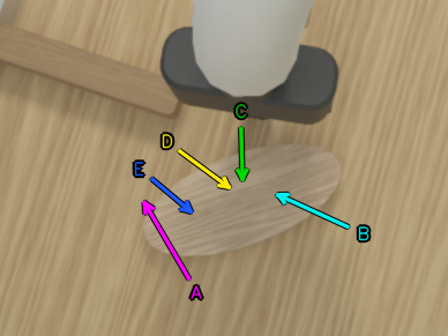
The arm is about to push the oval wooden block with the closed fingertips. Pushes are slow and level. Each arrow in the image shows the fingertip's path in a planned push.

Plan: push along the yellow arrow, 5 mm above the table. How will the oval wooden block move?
It slides along with almost no turn.
